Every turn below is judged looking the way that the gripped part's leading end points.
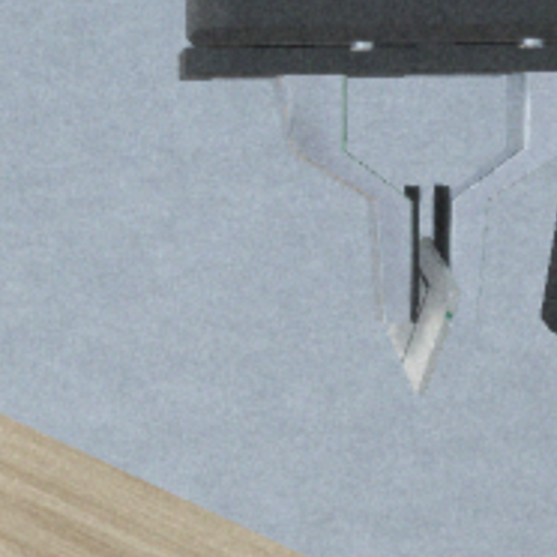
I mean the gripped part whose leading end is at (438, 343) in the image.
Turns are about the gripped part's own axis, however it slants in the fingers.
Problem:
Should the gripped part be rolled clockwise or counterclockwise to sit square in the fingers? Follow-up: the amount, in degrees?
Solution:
clockwise, 14 deg
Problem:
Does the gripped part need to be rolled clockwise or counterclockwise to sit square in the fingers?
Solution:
clockwise
